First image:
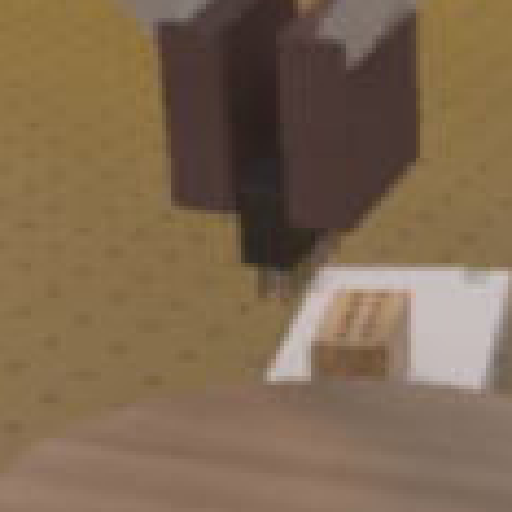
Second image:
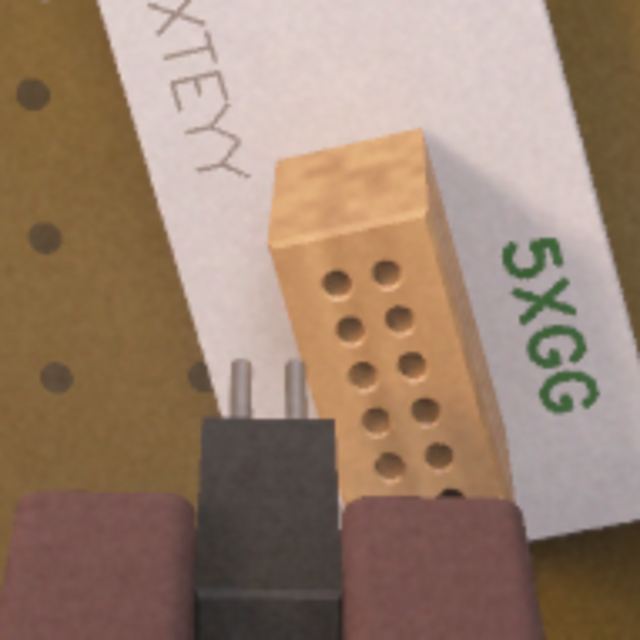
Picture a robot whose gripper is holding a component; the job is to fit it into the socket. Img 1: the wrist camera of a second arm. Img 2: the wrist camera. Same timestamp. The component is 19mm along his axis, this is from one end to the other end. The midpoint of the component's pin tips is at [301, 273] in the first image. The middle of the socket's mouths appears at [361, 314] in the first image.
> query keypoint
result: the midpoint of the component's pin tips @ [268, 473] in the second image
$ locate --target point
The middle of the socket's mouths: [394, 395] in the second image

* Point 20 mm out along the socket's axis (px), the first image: [357, 181]
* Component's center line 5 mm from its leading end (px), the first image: [299, 243]
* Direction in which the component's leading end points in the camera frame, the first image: [0.08, 0.84, 0.53]
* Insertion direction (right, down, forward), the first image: [0.05, 0.93, 0.37]
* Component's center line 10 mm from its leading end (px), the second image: [268, 606]
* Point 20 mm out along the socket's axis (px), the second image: [401, 606]
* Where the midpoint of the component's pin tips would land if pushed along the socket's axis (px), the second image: [273, 417]
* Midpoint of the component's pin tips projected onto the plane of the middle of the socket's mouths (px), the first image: [302, 313]
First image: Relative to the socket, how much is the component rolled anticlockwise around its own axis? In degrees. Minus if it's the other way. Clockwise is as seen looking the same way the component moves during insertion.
-16
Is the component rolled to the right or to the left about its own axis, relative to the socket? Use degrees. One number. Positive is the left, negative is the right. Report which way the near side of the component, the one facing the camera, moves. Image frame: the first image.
16
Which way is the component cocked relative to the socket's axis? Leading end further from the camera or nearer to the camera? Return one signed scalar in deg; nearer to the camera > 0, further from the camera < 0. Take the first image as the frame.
-11
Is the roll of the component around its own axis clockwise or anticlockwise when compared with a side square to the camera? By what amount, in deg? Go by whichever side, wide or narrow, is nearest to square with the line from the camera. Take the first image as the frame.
Clockwise, 26°
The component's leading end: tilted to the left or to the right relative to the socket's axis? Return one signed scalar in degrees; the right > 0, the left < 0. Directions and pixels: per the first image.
1
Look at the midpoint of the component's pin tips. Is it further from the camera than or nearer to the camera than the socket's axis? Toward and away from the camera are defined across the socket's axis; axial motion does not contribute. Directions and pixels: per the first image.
Further
